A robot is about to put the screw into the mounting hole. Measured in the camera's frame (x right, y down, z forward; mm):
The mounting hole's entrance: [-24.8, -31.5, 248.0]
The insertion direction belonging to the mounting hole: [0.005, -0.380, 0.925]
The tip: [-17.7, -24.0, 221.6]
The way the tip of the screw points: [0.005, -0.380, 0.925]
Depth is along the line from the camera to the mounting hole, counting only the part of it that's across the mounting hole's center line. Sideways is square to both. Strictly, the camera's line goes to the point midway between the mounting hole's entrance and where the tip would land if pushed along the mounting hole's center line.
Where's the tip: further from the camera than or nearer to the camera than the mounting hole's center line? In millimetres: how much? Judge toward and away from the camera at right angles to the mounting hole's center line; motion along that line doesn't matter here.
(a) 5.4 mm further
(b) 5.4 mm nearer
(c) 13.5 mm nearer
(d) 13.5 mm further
b

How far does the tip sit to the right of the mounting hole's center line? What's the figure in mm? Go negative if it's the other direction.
5.8

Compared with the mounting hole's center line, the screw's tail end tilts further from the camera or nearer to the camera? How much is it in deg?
0°
